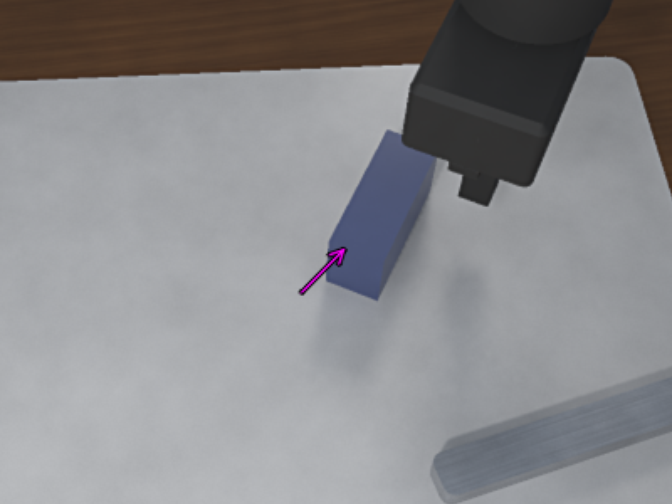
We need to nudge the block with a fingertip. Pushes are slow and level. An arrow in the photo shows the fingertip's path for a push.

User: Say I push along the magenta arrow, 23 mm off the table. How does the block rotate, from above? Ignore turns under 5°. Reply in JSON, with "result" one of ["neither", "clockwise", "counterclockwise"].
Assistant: {"result": "neither"}
